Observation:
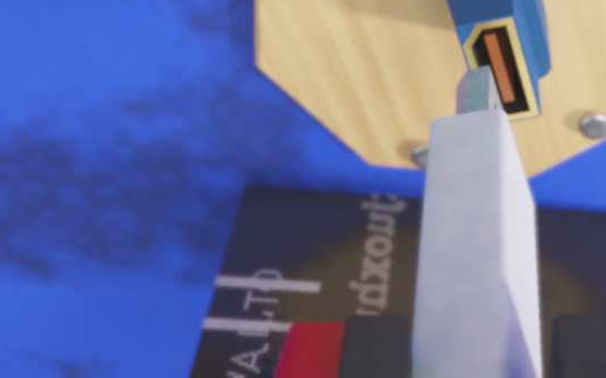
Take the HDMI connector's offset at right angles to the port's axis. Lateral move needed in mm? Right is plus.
2.0 mm
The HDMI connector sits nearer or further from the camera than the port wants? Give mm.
Further, 1.1 mm.
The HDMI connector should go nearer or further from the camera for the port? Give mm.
Nearer, 1.1 mm.
